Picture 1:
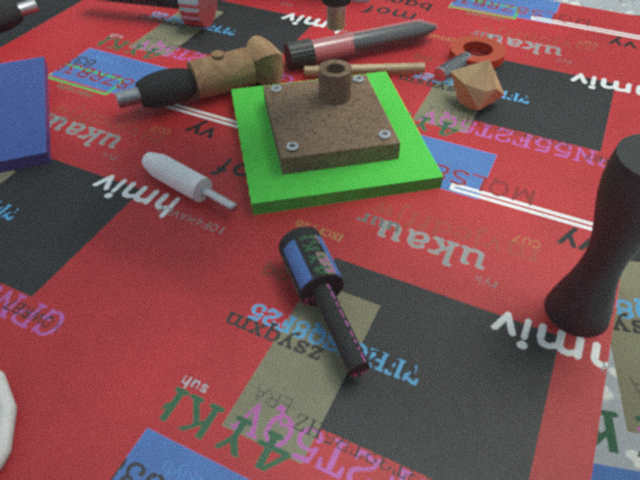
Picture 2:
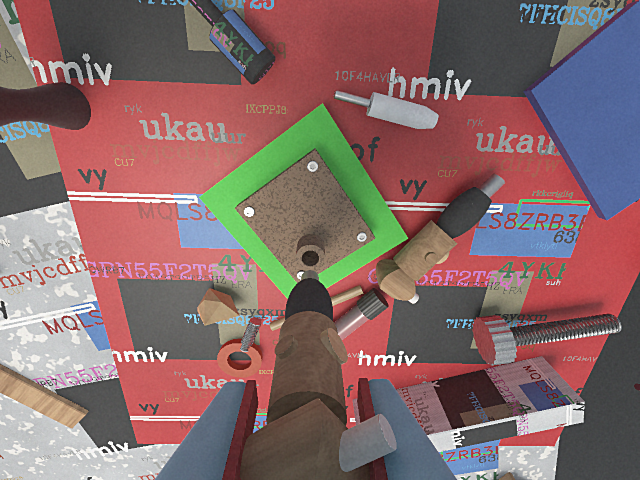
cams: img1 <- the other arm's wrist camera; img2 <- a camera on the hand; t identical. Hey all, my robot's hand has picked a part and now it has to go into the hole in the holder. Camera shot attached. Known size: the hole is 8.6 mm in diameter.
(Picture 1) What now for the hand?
It's lined up and straight, so slide it straight in.
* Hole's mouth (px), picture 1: (335,68)
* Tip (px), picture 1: (335,26)
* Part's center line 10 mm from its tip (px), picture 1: (336,3)
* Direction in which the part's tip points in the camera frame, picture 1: [0.01, 0.69, 0.72]
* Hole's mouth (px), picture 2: (310,258)
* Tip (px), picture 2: (310,277)
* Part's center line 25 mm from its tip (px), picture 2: (309,311)
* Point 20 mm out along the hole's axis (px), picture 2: (309,278)
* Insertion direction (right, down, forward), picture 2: [-0.02, -0.38, 0.92]
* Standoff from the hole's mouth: 19.0 mm
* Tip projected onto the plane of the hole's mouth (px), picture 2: (310,258)
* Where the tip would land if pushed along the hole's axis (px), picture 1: (335,68)
